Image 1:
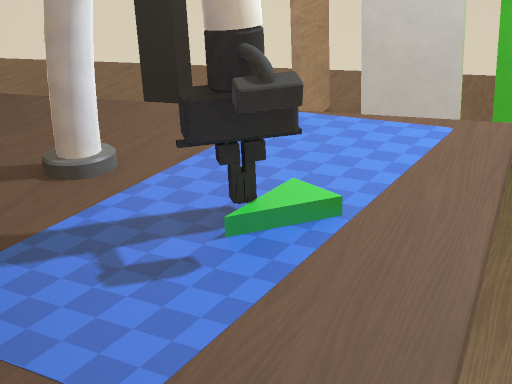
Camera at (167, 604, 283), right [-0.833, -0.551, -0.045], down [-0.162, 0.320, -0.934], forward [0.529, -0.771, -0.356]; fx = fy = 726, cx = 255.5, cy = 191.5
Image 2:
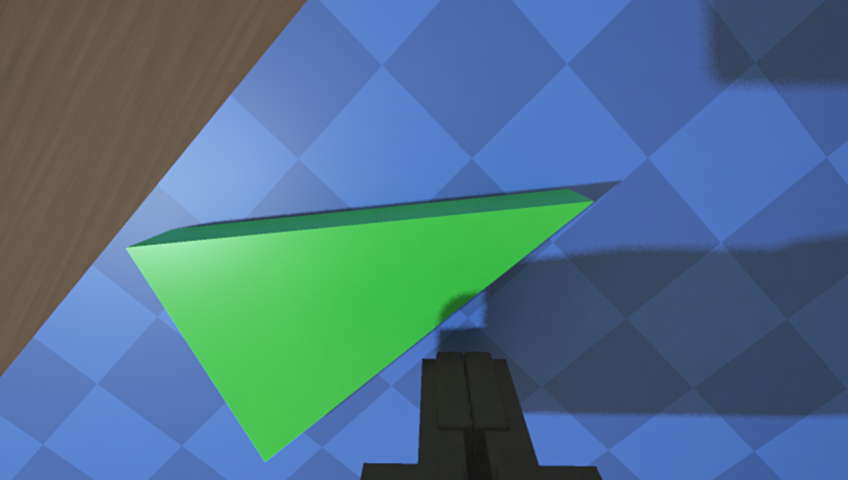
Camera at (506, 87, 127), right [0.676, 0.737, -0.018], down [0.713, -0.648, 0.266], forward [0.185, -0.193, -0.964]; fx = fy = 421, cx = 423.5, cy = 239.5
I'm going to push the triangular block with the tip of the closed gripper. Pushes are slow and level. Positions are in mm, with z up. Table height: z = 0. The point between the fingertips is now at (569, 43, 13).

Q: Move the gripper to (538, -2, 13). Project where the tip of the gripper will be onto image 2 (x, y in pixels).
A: (290, 399)

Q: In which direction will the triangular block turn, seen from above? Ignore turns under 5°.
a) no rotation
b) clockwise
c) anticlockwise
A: b
